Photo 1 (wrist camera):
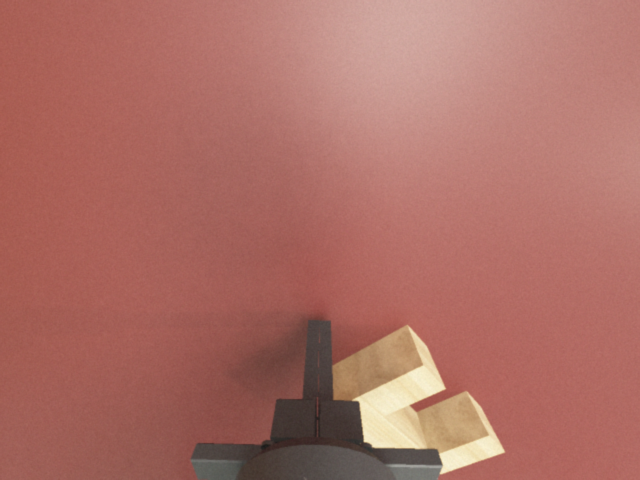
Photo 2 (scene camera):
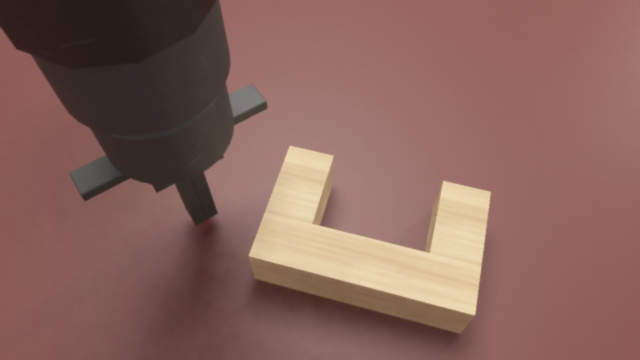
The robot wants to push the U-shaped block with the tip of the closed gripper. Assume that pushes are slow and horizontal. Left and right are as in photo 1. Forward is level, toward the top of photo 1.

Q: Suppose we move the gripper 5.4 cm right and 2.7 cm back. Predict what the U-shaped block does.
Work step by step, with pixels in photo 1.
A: The push goes from [319, 325] to [398, 356].
In photo 1, it goes mostly right.
The center of mass is at [404, 413]. Projected to the push's height, it's at [401, 400].
The push's line passes above the center of mass.
Pushing right, above the center of mass, turns it clockwise.
Answer: It slides, and turns clockwise by about 15° (seen from above).

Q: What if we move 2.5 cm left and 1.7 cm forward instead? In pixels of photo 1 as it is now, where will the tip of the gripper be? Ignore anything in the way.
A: [278, 303]

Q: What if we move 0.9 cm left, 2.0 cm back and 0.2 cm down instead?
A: [305, 345]

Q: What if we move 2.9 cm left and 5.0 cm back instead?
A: [278, 377]

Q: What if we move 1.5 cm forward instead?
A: [319, 307]
